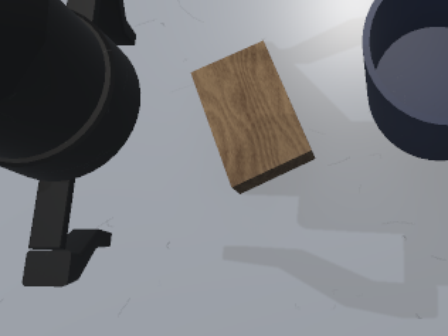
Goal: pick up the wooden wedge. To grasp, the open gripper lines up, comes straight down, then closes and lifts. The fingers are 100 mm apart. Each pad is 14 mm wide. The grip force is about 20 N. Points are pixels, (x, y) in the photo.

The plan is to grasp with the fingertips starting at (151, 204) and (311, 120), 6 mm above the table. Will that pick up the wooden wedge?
Yes
